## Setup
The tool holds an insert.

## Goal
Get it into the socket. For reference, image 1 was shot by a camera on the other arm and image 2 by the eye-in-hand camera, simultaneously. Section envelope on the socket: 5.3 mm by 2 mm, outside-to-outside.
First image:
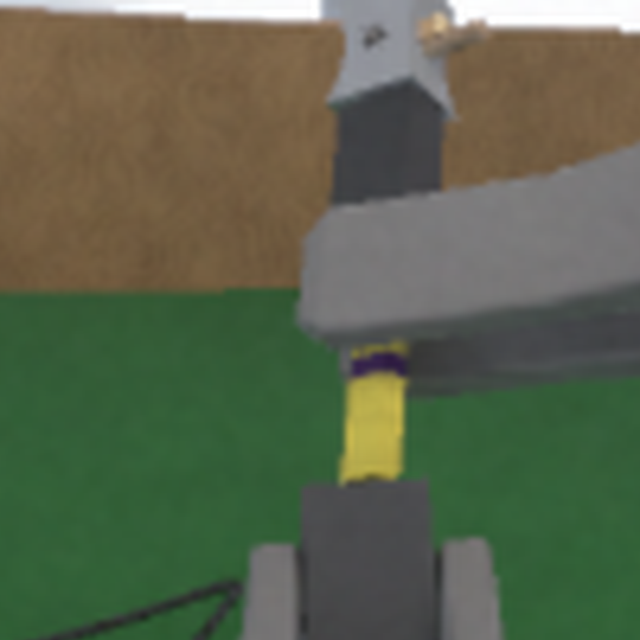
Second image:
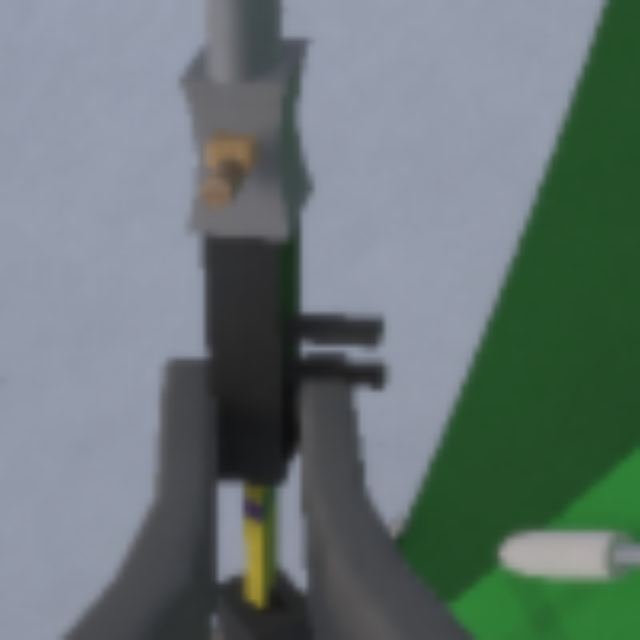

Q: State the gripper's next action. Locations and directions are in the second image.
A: Swing the insert's back end 8.1 degrees left and 5.5 degrees away from the camera, pivoting on its tip. Roll it 35.1 degrees counterclockwise, as seen from its back end. Then guide it straight in.
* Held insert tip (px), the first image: (364, 479)
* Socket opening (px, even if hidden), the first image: (363, 492)
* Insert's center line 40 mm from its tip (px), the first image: (397, 16)
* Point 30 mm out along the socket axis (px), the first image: (339, 107)
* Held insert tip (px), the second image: (260, 591)
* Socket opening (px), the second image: (264, 598)
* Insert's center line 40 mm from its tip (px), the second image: (246, 77)
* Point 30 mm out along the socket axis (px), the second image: (186, 224)
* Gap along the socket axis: 0.8 mm
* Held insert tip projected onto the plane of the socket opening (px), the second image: (262, 600)
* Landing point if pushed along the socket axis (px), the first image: (365, 491)
